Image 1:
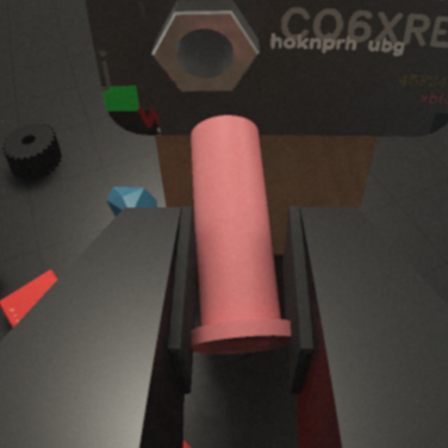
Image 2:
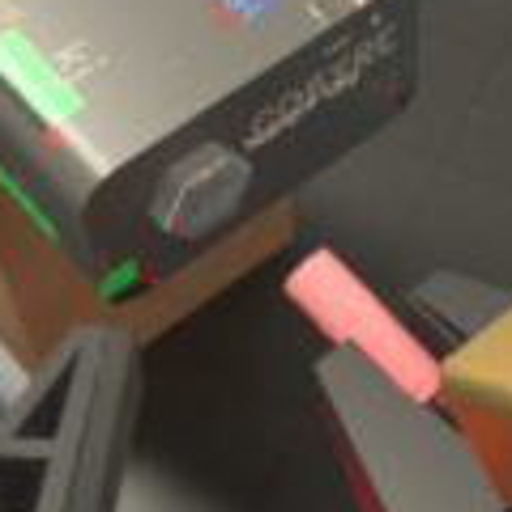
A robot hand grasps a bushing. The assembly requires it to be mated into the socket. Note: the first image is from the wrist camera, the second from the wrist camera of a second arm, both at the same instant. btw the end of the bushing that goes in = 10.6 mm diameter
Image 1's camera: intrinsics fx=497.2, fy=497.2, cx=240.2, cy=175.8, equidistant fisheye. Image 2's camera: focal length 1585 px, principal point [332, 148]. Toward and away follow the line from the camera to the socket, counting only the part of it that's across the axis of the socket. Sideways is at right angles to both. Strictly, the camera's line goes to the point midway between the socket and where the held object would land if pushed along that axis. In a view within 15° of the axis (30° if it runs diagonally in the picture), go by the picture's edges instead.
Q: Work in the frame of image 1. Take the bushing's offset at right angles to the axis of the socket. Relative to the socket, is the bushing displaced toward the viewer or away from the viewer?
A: Away from the viewer
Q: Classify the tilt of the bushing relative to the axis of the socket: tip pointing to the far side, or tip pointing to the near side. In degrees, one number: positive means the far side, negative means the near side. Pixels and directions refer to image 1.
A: -16
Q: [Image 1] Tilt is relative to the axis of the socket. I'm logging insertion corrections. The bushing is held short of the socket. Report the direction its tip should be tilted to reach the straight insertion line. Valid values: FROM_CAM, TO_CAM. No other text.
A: FROM_CAM
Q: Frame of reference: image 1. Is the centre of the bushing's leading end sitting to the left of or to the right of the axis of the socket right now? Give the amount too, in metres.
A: right, 0.0044 m
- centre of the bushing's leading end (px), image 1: [224, 135]
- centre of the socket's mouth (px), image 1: [204, 54]
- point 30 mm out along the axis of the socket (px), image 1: [193, 160]
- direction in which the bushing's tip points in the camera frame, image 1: [-0.09, -0.88, 0.47]
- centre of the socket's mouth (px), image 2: [210, 200]
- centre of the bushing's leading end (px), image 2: [305, 268]
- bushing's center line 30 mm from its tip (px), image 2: [418, 387]
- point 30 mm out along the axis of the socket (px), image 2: [311, 303]
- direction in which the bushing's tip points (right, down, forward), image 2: [-0.69, -0.70, 0.18]
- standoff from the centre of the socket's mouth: 0.0230 m
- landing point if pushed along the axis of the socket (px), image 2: [229, 191]
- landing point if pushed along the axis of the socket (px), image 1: [227, 59]
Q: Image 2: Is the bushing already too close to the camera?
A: No
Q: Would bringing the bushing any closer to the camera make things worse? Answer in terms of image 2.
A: No
